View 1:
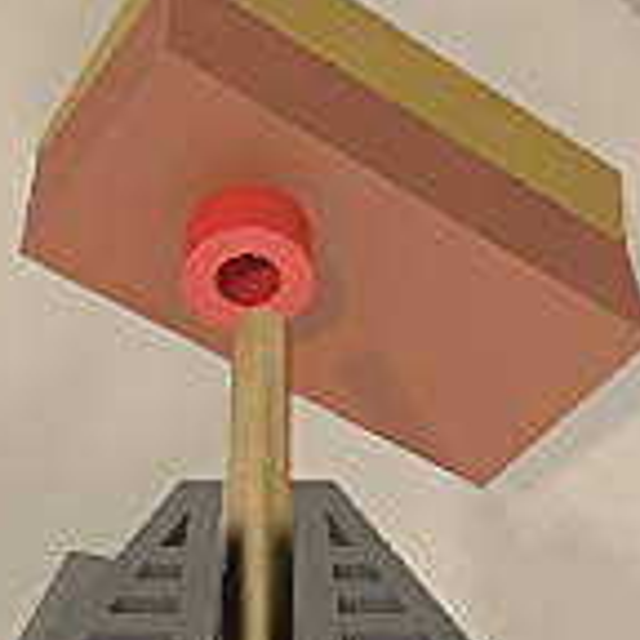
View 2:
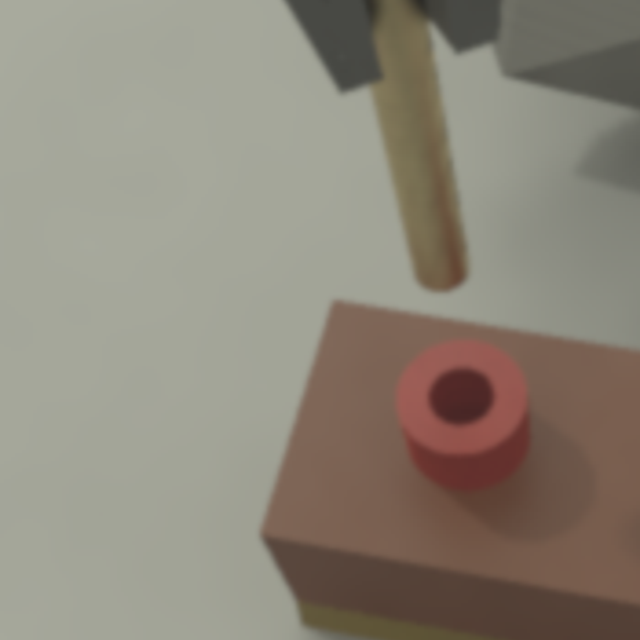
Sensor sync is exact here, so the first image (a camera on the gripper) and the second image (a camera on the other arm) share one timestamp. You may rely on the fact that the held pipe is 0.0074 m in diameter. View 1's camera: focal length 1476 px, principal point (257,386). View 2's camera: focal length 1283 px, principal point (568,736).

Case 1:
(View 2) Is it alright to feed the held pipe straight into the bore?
No. Move the held pipe 7 mm towards the camera. Then slide it straight in.
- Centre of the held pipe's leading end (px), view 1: (261,332)
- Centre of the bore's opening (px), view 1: (247,280)
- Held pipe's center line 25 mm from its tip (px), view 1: (259,467)
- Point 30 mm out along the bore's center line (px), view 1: (246,430)
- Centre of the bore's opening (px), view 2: (461,396)
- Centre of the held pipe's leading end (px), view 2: (441,268)
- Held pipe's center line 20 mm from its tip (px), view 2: (417,148)
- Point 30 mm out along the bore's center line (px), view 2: (435,253)
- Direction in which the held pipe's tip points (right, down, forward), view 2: [0.04, 0.34, 0.94]
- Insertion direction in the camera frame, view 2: [0.02, 0.31, 0.95]
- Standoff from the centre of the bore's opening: 19 mm
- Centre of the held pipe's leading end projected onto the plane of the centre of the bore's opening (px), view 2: (457,355)
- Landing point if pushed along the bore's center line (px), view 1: (261,243)
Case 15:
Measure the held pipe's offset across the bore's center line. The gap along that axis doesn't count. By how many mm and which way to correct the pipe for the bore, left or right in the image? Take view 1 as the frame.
2 mm left
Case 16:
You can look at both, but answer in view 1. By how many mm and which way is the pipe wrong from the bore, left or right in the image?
2 mm right
